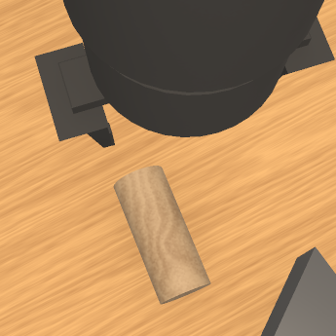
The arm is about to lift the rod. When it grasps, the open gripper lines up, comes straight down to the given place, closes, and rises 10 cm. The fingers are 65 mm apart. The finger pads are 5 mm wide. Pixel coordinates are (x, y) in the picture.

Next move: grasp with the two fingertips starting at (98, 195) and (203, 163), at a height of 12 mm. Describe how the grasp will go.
It's held firmly, and lifts cleanly.
